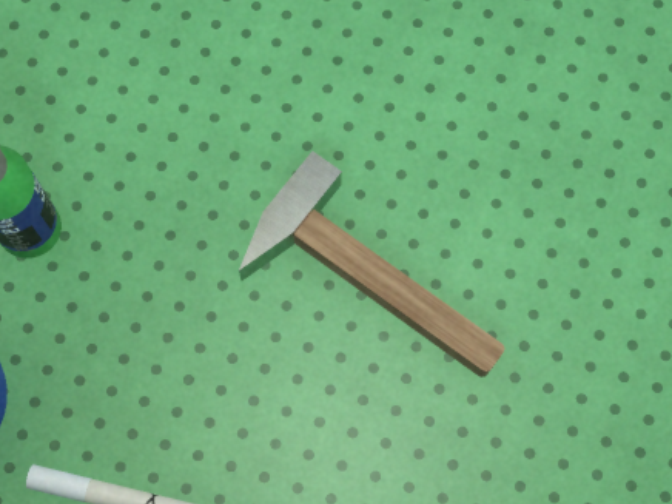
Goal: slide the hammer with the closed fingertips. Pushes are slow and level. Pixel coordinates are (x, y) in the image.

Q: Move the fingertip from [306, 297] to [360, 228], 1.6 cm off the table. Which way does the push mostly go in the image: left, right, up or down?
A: up

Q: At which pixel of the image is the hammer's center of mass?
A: [302, 219]

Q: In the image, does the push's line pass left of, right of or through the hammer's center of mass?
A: Right of it

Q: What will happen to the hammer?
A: It slides, and turns counterclockwise by about 35° (seen from above).
